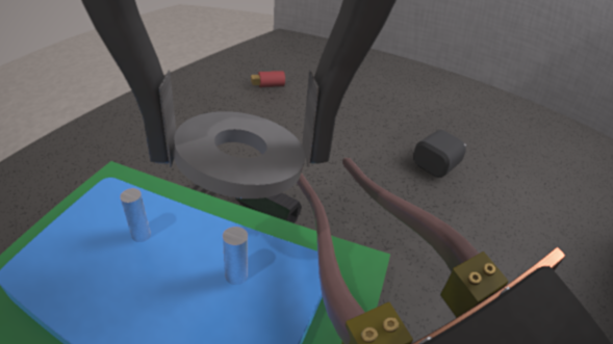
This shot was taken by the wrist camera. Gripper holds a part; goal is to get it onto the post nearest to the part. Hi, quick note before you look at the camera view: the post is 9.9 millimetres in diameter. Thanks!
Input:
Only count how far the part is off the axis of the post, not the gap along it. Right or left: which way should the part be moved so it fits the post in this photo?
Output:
left
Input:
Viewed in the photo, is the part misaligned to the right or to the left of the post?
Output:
Right
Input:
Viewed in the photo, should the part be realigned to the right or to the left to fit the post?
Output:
Left
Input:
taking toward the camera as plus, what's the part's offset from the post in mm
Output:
-6.5 mm
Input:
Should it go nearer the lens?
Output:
Yes
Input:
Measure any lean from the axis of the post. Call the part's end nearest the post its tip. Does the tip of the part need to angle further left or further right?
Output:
Further right
